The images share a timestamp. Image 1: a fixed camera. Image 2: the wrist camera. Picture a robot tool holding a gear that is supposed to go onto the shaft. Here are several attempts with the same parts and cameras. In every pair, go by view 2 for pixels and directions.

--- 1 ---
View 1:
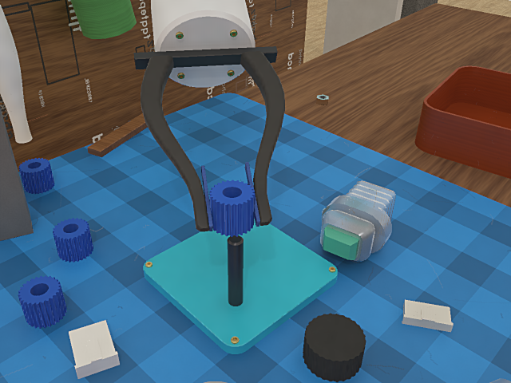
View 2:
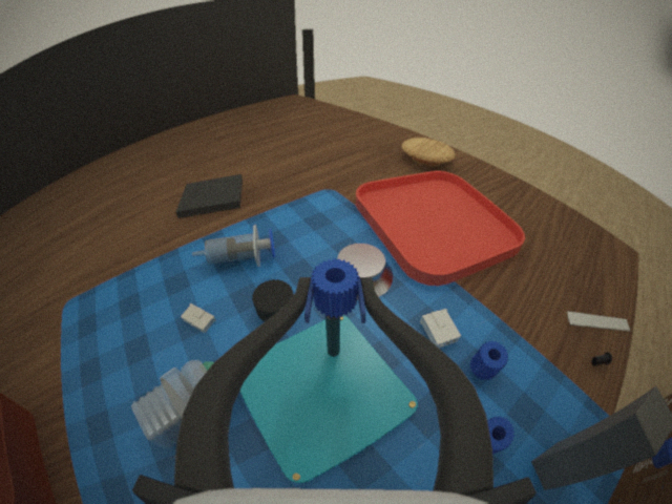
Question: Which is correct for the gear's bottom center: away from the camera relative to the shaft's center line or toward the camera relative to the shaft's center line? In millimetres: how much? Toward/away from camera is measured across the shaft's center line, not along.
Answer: 0.2 mm away
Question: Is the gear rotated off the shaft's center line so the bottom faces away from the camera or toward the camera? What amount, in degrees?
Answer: 0 degrees
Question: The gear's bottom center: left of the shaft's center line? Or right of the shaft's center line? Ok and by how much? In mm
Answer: 1.7 mm right

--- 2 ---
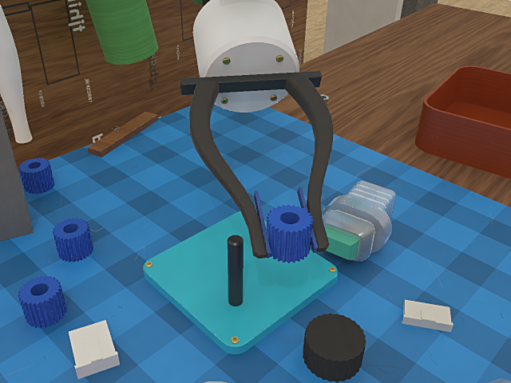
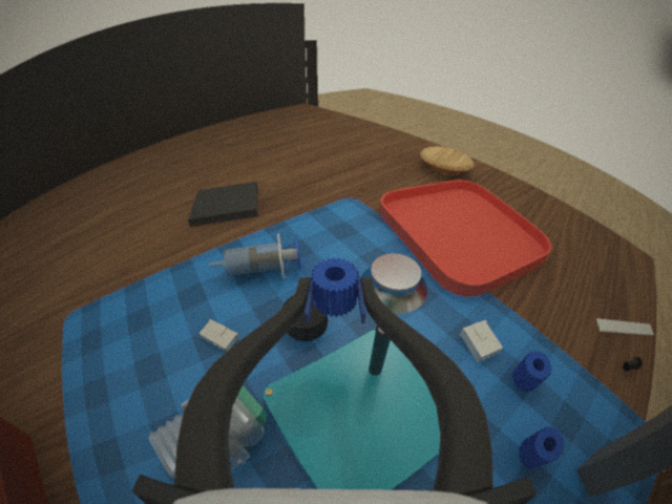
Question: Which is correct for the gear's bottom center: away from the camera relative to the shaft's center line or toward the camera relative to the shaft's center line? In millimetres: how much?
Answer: 13.5 mm away
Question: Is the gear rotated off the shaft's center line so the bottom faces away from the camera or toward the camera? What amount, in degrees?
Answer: 0 degrees
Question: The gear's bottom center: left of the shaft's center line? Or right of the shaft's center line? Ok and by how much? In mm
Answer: 27.6 mm left

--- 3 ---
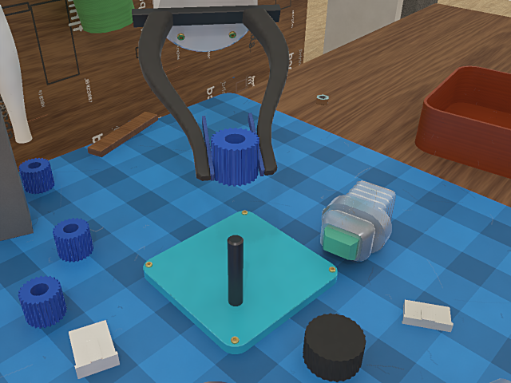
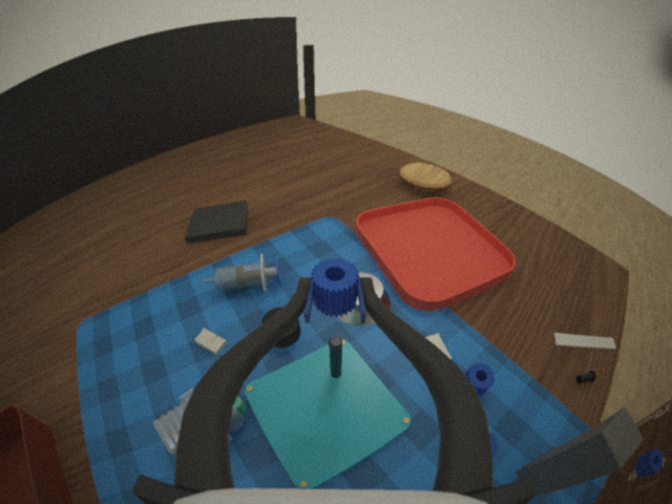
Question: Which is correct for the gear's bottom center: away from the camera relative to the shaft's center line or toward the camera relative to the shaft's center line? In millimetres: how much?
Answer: 0.0 mm
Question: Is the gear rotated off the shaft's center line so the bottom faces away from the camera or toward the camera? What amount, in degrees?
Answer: 0 degrees
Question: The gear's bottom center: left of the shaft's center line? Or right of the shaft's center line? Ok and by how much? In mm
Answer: 0.0 mm

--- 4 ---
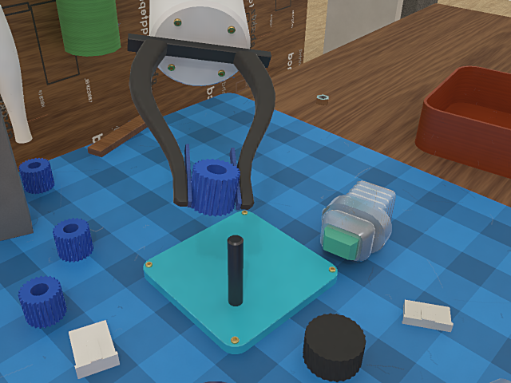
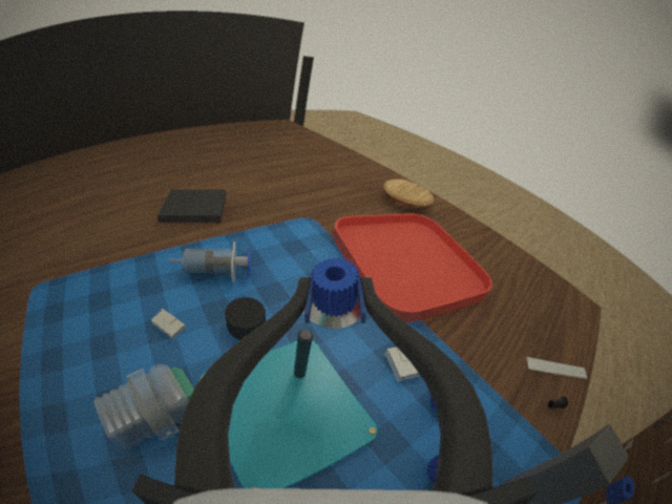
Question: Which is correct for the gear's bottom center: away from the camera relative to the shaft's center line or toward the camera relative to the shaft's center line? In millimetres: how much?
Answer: 6.0 mm away
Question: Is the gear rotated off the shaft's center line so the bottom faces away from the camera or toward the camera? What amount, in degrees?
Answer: 5 degrees away
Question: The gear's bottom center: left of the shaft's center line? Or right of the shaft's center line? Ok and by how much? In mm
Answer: 12.6 mm right
